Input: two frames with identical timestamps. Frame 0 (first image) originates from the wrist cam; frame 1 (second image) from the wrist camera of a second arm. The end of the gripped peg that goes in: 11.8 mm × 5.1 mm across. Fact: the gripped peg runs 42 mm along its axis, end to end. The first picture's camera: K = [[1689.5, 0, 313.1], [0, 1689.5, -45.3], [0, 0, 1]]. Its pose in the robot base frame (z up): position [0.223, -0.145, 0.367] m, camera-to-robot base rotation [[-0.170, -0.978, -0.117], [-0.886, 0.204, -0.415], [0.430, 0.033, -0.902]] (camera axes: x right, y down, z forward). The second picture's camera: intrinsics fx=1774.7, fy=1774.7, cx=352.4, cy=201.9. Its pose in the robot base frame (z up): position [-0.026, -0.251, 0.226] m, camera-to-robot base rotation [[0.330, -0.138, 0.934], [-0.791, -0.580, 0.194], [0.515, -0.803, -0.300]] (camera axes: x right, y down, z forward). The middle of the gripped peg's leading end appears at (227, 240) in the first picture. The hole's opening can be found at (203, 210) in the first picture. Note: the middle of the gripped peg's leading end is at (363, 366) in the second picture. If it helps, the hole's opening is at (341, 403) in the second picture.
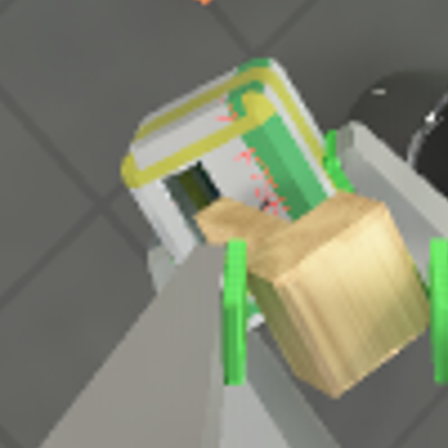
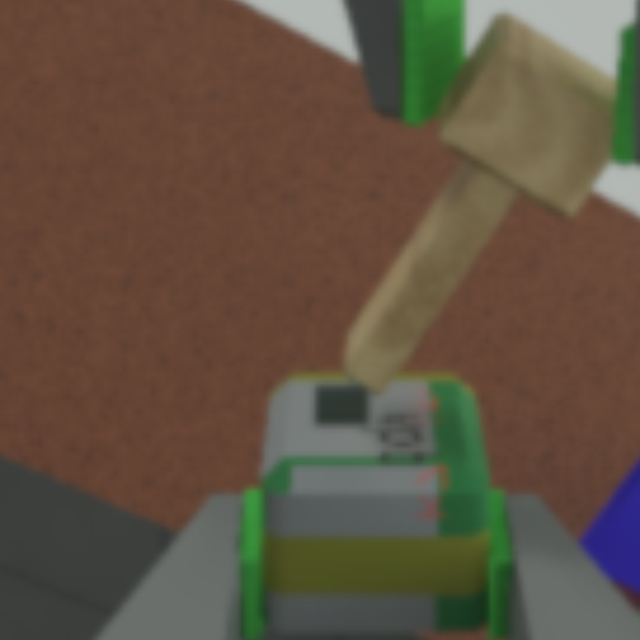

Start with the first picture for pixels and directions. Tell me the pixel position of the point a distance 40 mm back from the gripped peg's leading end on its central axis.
(357, 299)
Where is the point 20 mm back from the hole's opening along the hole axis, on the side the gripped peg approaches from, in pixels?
(184, 270)
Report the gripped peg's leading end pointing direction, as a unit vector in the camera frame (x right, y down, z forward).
[-0.43, -0.02, 0.90]
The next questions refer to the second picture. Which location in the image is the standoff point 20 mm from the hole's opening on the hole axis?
(341, 237)
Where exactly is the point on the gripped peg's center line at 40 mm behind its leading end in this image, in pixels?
(558, 74)
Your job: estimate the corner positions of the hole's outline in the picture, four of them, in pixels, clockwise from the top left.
(315, 382), (368, 382), (369, 425), (312, 425)
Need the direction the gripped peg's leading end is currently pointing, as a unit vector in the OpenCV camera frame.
[-0.52, 0.80, 0.29]
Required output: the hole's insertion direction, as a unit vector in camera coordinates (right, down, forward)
[0.00, 0.96, 0.27]
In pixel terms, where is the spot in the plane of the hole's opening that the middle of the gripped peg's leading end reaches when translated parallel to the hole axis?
(363, 415)
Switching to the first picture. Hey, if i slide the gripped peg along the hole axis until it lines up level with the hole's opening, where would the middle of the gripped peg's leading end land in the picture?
(231, 223)
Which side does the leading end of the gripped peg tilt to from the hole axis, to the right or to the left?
left
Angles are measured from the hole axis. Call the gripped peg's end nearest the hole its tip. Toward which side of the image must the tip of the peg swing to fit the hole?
Right
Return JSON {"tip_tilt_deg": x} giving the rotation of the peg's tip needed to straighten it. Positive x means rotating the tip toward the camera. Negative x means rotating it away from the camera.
{"tip_tilt_deg": 21.1}
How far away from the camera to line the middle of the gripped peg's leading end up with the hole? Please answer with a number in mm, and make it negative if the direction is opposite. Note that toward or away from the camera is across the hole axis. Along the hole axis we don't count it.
-1
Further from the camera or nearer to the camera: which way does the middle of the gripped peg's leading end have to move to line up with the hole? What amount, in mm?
nearer, 1 mm
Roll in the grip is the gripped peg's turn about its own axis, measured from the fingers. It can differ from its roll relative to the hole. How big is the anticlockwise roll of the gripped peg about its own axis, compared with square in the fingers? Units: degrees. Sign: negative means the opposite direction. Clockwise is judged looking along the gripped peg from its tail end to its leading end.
29.0
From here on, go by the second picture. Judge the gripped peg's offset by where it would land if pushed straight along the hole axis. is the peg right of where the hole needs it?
yes
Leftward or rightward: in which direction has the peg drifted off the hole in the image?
Rightward
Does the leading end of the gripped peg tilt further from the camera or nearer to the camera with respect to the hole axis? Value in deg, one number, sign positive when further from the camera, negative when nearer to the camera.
4.2
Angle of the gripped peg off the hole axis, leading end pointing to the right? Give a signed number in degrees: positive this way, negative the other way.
-31.3
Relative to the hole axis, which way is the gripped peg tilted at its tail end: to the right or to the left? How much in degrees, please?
right, 31.3°
